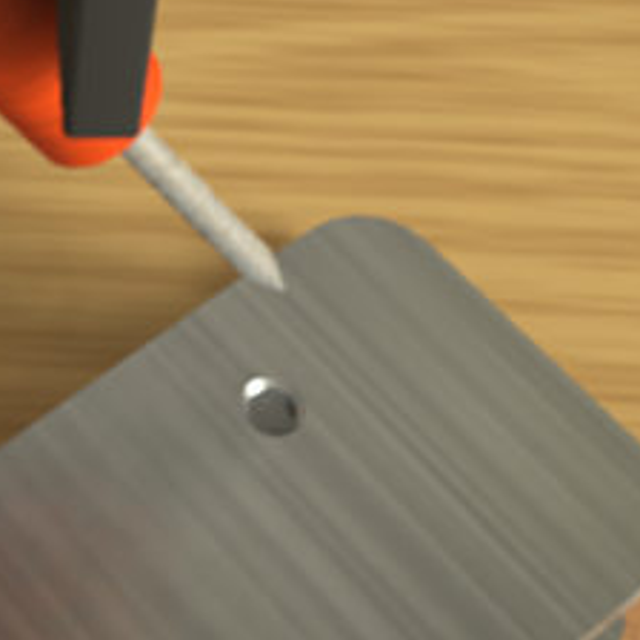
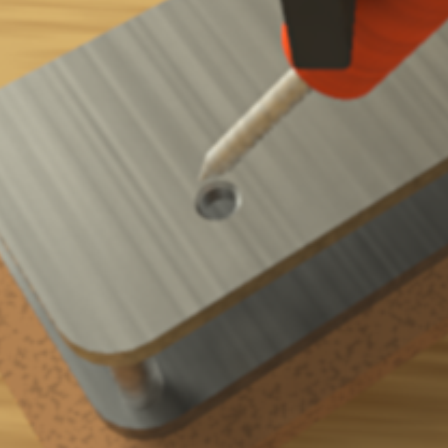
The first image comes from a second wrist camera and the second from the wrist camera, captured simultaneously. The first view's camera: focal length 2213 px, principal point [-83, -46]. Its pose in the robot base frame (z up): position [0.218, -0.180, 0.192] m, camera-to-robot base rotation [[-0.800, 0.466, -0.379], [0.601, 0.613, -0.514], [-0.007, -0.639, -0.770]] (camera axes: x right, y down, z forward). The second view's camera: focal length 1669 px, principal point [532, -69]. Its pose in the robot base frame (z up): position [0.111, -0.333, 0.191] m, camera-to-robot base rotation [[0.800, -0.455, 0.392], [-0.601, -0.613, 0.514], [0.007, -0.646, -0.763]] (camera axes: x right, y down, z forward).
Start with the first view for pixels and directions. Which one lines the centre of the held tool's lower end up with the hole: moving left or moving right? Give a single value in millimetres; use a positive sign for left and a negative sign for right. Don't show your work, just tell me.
-1
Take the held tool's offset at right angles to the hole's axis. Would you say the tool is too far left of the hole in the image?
Yes
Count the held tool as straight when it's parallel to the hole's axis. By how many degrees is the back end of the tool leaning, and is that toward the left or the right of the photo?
32°, toward the left.
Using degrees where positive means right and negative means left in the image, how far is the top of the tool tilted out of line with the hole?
-32°
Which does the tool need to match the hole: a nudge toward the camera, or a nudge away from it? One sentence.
It needs a nudge toward the camera.
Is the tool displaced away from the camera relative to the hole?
Yes
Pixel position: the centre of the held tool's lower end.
[281, 288]
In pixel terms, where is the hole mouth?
[273, 406]
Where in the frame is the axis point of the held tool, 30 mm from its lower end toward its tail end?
[91, 97]
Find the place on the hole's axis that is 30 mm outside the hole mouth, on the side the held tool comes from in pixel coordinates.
[321, 205]
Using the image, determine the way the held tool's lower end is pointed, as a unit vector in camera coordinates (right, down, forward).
[0.56, 0.55, 0.62]
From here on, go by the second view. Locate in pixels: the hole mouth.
[218, 200]
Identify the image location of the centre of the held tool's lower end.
[200, 180]
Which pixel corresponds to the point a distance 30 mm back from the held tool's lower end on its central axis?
[336, 45]
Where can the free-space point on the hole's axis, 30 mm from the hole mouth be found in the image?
[176, 42]
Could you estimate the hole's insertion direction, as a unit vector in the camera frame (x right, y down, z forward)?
[-0.01, 0.65, 0.76]
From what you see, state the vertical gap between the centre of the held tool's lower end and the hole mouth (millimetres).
11 mm
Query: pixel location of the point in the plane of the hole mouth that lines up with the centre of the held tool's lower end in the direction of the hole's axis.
[215, 234]
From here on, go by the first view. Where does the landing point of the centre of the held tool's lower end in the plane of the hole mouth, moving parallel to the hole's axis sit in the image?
[265, 360]
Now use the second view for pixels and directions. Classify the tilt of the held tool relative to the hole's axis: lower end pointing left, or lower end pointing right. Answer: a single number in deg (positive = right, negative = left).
-31
